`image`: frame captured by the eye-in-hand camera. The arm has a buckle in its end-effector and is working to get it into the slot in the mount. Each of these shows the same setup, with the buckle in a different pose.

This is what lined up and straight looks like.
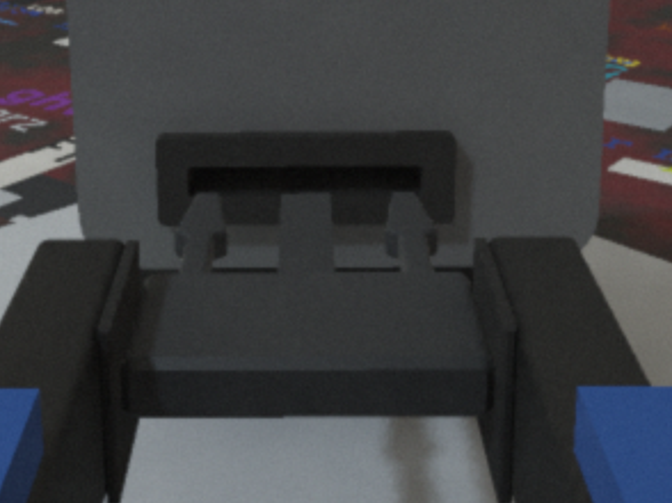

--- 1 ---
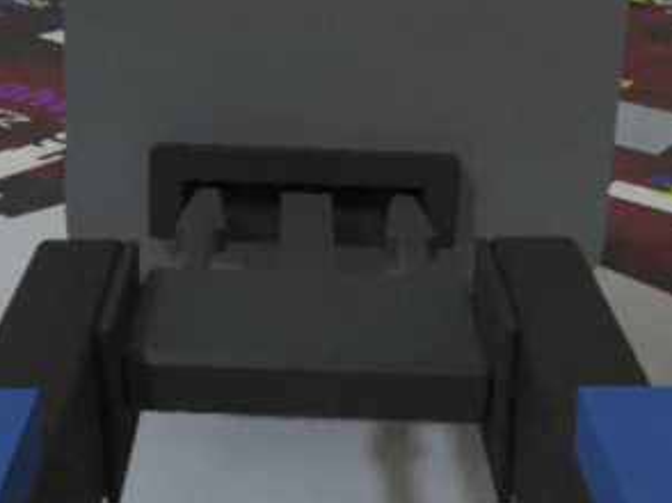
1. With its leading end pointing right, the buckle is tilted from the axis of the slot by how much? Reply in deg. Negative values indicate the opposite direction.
0
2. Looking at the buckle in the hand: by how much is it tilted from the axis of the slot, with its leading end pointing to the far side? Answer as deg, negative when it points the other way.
0
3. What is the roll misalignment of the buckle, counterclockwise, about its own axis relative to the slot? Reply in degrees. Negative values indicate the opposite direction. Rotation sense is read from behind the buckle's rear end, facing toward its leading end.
0
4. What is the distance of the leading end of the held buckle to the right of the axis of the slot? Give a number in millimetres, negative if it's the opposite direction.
0.3
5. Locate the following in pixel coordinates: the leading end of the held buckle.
(305,205)
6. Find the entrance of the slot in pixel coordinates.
(303,199)
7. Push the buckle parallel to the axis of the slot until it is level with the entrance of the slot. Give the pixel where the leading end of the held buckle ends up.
(305,198)

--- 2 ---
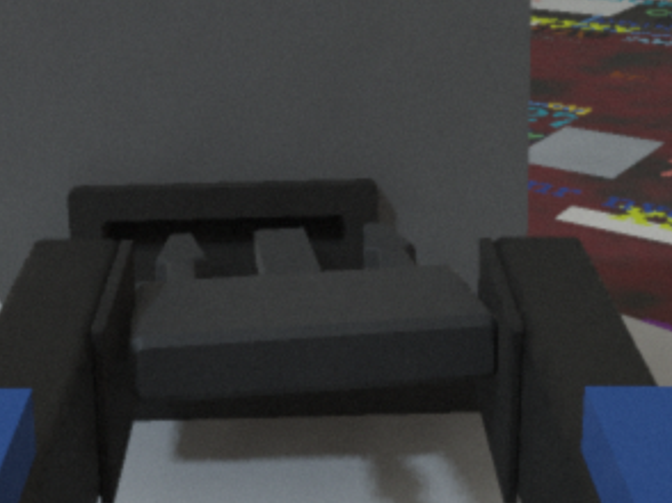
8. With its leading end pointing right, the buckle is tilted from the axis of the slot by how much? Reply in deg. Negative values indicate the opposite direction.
-4
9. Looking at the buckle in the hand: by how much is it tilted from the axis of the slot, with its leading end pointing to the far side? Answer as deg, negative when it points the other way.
8
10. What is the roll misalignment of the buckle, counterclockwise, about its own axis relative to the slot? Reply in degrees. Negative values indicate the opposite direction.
1
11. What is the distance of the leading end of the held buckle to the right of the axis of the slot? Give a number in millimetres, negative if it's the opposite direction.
7.9
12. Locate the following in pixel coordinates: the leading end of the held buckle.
(279,242)
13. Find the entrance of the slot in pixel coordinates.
(224,234)
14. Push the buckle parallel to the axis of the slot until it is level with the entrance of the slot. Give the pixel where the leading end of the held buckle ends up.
(278,235)

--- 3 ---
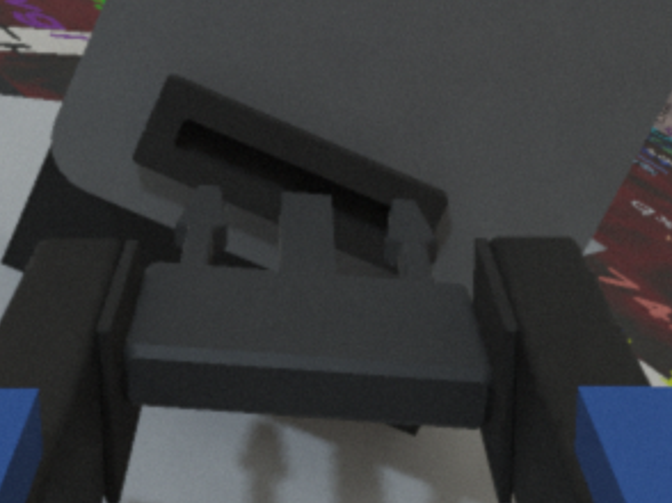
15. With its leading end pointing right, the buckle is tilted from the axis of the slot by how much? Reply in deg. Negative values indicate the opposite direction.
-1
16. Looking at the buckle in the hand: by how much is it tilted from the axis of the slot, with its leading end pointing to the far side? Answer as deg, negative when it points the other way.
0
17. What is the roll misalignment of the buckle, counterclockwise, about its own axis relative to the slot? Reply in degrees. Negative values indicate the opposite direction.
20
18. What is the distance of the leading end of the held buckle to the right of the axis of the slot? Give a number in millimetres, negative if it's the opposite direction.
2.3
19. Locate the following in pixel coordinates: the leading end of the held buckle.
(305,205)
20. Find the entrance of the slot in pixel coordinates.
(290,180)
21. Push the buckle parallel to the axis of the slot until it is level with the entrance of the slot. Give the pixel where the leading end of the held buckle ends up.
(305,195)

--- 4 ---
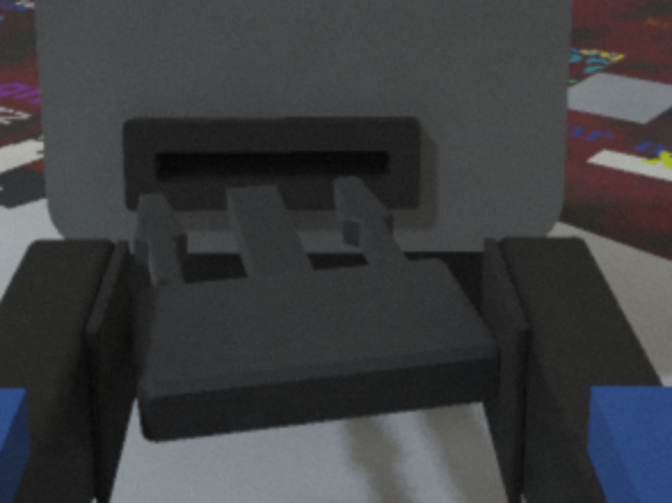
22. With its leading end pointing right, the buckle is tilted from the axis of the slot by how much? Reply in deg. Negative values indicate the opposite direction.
-12
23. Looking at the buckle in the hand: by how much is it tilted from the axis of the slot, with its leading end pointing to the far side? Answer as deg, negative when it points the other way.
-2
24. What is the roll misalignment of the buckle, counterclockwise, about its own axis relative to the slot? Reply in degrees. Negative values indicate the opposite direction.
0
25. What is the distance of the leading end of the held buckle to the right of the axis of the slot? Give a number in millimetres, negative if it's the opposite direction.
-2.6
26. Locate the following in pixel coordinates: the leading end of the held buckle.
(250,198)
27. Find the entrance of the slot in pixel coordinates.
(271,166)
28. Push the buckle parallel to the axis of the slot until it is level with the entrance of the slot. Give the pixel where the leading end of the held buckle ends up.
(253,168)
